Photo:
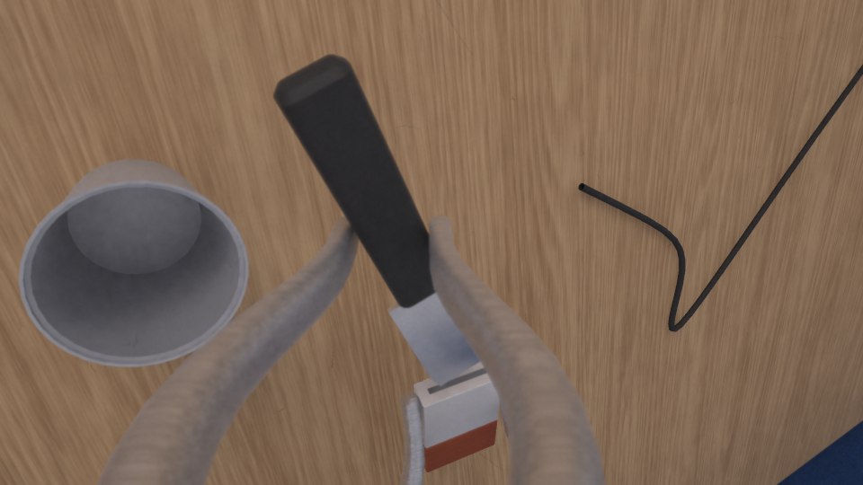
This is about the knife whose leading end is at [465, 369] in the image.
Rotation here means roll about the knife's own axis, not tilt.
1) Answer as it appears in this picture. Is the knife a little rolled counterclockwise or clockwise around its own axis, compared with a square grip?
counterclockwise
